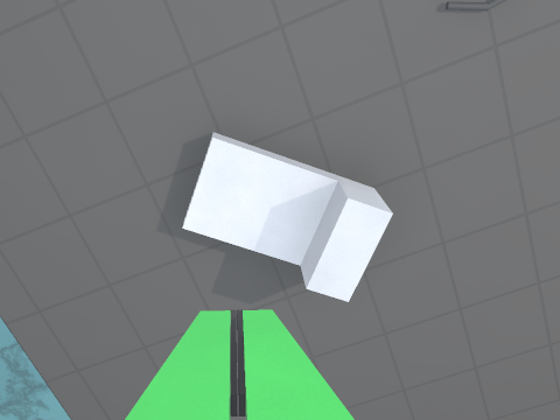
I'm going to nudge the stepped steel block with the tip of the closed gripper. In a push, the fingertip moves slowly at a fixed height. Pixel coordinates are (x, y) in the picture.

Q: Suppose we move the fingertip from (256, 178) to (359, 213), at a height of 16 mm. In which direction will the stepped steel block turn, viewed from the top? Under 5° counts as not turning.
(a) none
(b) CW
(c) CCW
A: b
